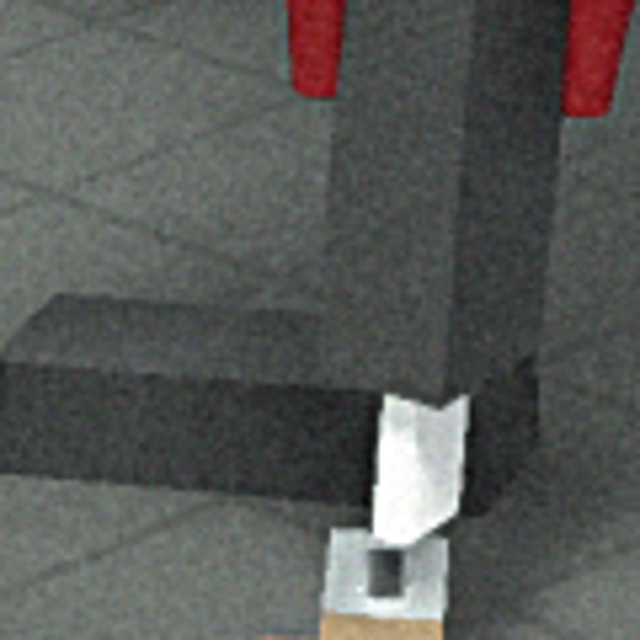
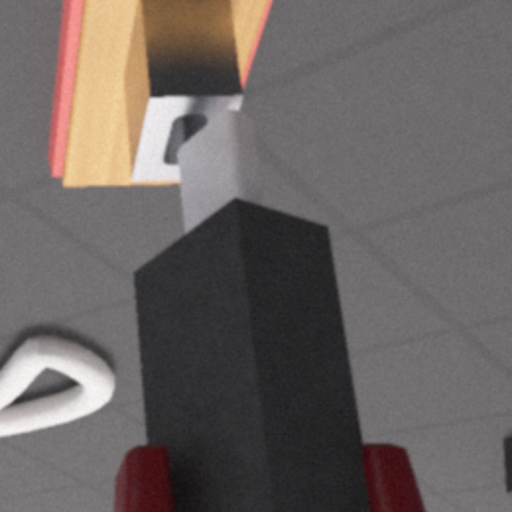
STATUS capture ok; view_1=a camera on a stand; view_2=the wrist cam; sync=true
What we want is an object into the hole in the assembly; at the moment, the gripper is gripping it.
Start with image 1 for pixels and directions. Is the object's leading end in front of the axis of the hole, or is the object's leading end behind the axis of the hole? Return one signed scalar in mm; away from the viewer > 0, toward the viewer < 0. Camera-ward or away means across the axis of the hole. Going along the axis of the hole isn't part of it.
5
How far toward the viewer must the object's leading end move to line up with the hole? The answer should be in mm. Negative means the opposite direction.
5
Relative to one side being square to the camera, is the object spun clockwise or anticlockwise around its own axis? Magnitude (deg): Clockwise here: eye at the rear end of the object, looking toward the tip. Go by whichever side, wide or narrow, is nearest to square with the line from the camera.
29° clockwise
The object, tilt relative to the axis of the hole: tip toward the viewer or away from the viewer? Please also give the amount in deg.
0°
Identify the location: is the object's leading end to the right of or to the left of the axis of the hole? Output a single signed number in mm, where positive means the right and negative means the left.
2
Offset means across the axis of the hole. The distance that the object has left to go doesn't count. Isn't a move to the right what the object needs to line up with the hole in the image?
No
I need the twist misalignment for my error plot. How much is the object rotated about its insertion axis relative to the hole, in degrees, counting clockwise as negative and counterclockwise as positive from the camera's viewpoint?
-29°
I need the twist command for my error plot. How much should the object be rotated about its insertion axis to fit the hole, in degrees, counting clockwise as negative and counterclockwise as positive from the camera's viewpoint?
29°
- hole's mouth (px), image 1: (386, 574)
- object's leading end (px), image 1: (416, 522)
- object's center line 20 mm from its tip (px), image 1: (432, 313)
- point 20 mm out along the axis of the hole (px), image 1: (402, 365)
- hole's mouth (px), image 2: (184, 140)
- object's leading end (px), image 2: (213, 134)
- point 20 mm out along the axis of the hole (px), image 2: (199, 284)
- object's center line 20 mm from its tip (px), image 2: (231, 284)
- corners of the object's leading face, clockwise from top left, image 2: (174, 152), (228, 107), (253, 116), (199, 160)
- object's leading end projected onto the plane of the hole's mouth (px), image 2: (211, 114)
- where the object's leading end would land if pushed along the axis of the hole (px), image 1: (413, 551)
